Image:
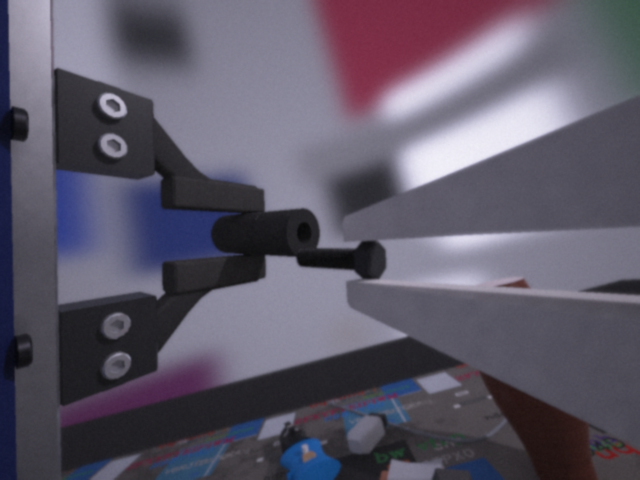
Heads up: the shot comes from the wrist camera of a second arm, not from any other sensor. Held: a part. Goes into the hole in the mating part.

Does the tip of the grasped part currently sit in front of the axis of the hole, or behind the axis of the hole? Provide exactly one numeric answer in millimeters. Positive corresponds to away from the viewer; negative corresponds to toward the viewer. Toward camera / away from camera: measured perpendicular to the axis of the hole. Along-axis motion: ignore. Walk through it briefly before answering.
Tip at (302,257), hole at (304,232)
Gap along the axis ≈ 1.6 mm
Pushed straight in, it lands at (297,257)
Its miss has a component of 6.2 px toward the viewer
Scale that way ≈ 2.6 px/mm
Offset = 6.2 / 2.6 = 2.4 mm
=> -2.4

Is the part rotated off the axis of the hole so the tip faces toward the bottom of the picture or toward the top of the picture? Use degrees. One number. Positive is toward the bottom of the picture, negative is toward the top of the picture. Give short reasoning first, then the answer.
Tip at (302,257)
20 mm back along its center line: (372,259)
If it were straight, that would be at (372,261)
The difference has a component of 1.6 px toward the top of the picture
At about 4.75 px/mm, that's 1.6 / 4.75 = 0.3 mm
Its tail end leans asin(0.3 / 20) = 1° that way, so its tip points toward the bottom of the picture
=> 1

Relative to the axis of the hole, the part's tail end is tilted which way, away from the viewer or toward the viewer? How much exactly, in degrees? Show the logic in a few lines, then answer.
If it were straight, the part would be seen about 48° from end-on
It's seen about 48° from end-on
Its tail end leans 48 - 48 = 0°
=> 0°

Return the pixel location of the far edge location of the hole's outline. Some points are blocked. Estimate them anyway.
(311,233)

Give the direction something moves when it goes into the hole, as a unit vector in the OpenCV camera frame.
[-0.78, 0.01, 0.63]

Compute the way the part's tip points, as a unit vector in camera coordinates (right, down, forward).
[-0.78, 0.03, 0.63]
